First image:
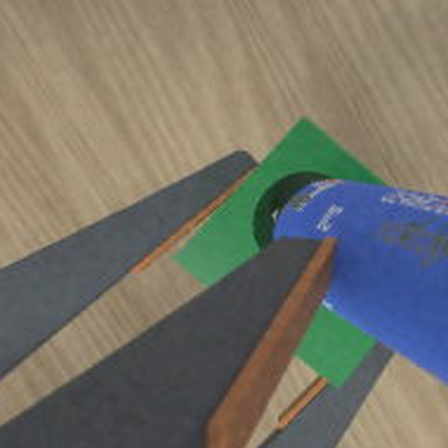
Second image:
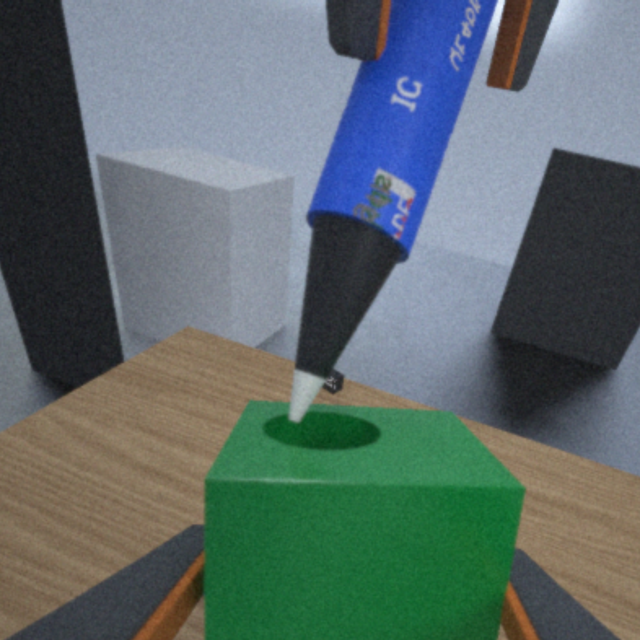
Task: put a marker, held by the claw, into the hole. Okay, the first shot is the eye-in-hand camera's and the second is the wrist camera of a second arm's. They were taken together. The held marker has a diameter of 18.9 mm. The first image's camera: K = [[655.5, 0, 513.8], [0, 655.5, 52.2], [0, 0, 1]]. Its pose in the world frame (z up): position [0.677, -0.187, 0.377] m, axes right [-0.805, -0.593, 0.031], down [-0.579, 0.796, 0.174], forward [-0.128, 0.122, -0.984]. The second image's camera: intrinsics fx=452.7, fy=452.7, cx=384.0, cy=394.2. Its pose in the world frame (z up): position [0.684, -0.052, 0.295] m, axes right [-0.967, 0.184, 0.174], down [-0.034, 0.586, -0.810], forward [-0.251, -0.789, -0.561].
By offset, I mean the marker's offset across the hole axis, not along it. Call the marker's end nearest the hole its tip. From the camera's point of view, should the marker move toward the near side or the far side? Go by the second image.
Toward the far side.
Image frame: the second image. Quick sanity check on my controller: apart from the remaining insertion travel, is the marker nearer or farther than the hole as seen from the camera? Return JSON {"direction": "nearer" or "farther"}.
{"direction": "nearer"}
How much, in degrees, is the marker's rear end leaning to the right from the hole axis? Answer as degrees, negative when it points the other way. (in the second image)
16
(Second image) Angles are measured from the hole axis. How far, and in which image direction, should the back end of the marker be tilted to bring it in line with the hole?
16° to the left
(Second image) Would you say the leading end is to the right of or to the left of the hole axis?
left
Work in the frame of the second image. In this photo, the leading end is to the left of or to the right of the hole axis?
left
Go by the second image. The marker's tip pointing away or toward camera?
toward
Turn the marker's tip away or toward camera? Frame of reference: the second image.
away
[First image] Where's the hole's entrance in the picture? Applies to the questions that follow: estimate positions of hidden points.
(304, 220)
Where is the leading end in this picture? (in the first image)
(277, 215)
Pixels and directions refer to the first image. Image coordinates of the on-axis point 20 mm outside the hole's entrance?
(297, 234)
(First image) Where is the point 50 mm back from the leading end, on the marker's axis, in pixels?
(368, 249)
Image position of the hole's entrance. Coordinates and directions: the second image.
(323, 428)
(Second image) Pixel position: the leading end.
(294, 420)
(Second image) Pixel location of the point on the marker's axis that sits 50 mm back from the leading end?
(389, 149)
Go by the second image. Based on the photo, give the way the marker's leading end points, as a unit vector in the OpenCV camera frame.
[-0.33, 0.94, -0.03]
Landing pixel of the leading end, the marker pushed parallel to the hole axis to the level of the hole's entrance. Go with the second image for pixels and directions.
(293, 431)
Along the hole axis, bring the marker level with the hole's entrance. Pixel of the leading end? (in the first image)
(278, 214)
